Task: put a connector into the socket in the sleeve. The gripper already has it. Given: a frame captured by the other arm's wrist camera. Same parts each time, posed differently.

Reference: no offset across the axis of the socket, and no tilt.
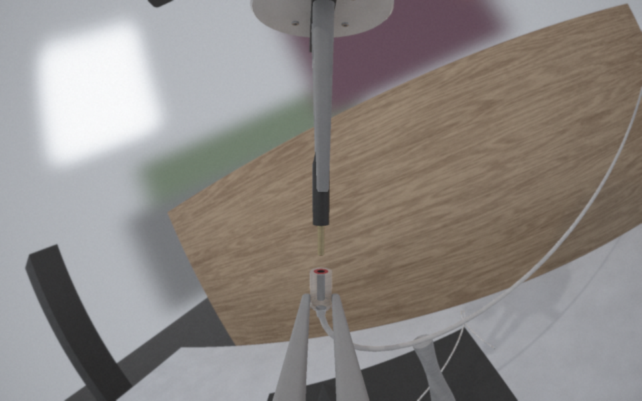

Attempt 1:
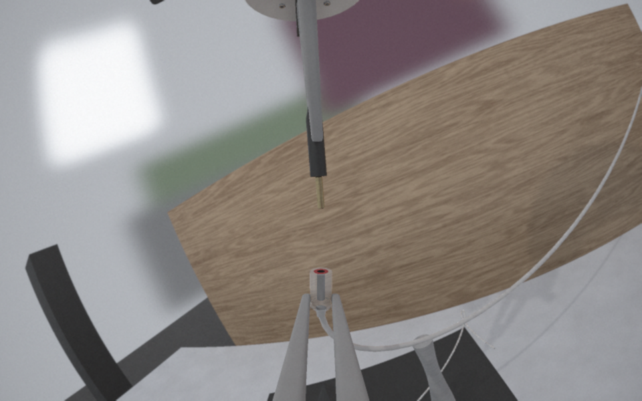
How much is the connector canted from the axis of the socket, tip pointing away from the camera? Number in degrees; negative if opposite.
-5

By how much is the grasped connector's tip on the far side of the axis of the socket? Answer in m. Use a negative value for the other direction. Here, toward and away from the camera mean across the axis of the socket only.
0.0017

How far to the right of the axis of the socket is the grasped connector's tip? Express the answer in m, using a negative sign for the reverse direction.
0.0002

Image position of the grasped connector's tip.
(321, 208)

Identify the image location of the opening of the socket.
(321, 271)

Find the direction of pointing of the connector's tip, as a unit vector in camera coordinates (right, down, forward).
[0.08, 1.00, 0.04]

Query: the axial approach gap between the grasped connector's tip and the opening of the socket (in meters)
0.0364 m

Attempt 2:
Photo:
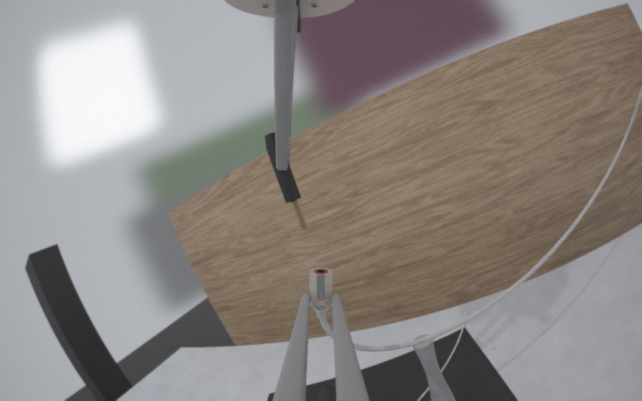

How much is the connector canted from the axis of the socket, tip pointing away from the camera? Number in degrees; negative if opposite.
-1

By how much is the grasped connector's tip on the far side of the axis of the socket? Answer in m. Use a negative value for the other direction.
0.0056

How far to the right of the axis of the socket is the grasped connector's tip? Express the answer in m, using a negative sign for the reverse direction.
-0.0093

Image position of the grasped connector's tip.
(304, 229)

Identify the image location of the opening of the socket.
(321, 271)

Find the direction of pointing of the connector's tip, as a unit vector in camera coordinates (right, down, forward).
[0.34, 0.94, 0.10]

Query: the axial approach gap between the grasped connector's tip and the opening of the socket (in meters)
0.0238 m

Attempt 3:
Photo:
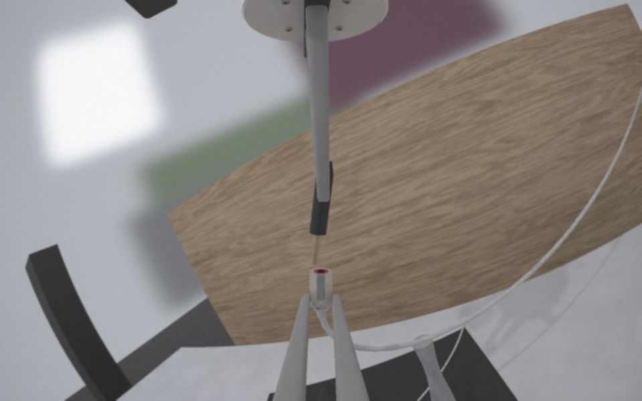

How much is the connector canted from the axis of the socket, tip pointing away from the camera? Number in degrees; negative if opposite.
0

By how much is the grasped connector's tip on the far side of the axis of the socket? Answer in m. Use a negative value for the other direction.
-0.0017

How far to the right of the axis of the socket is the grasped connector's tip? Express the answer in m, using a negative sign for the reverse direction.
-0.0040

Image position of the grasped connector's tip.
(314, 263)

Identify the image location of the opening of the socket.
(321, 271)

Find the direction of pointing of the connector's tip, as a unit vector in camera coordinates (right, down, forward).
[-0.12, 0.99, 0.12]

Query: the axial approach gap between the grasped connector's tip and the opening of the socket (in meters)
0.0053 m

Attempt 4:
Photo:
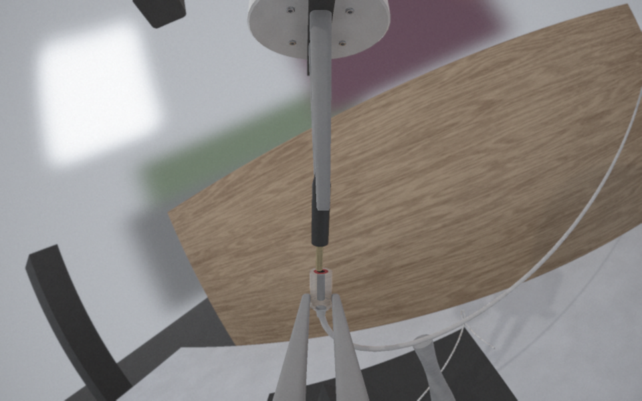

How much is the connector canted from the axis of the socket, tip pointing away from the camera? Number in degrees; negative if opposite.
14

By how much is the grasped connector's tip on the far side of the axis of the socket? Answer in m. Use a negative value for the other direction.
-0.0016

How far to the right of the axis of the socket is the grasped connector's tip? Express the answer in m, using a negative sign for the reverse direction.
-0.0011

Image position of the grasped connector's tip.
(319, 269)

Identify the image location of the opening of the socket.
(321, 271)

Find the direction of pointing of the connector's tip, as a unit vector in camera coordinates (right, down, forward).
[-0.03, 0.94, 0.35]

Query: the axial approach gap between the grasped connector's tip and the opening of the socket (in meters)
0.0015 m

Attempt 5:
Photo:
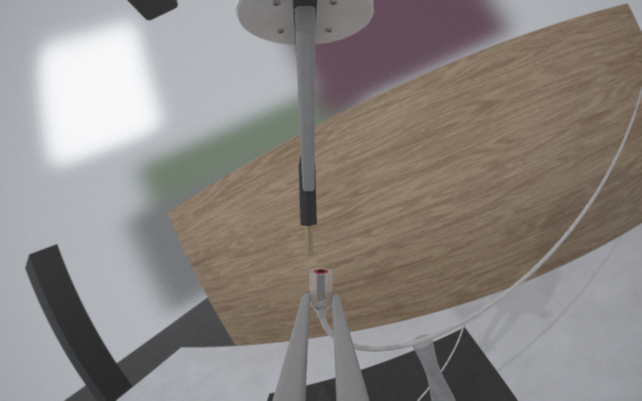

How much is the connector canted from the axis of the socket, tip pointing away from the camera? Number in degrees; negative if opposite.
-3

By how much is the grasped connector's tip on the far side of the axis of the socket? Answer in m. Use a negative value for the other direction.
0.0002

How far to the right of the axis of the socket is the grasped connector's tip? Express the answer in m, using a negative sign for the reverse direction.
-0.0064

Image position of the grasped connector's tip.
(309, 255)

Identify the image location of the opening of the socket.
(321, 271)

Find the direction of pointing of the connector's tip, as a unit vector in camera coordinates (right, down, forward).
[0.03, 1.00, 0.07]

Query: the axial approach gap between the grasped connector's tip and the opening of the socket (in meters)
0.0097 m

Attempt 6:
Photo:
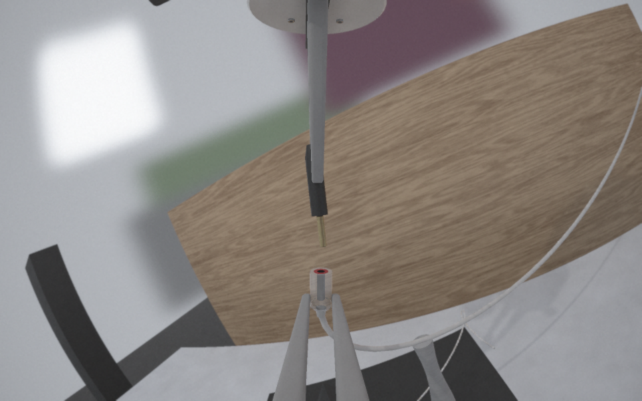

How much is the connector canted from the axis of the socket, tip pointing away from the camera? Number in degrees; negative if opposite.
-6

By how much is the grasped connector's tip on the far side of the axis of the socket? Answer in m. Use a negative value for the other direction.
0.0002

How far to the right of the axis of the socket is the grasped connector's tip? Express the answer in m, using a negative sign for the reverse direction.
0.0014

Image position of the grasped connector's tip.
(323, 246)

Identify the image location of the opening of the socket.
(321, 271)

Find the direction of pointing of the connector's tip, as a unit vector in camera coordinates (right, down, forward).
[0.11, 0.99, 0.01]

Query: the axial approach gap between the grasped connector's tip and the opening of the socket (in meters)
0.0148 m

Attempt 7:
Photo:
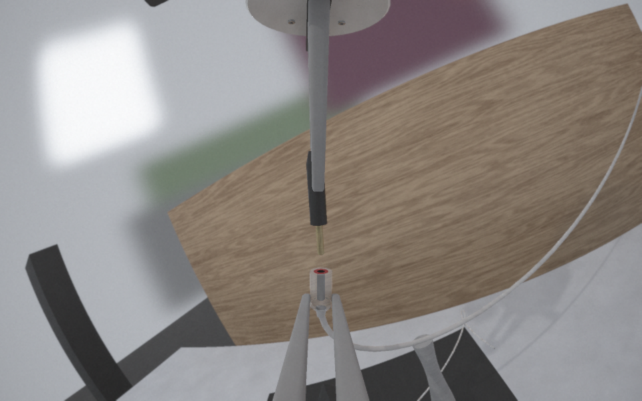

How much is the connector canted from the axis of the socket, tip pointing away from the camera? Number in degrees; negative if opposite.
2

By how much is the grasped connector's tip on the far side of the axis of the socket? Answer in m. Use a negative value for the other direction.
0.0000

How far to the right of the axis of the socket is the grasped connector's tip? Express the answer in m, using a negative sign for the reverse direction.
0.0000

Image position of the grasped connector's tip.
(320, 254)

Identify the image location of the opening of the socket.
(321, 271)

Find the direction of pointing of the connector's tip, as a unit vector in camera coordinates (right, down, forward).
[0.07, 0.99, 0.15]

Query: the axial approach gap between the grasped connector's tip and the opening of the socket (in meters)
0.0103 m
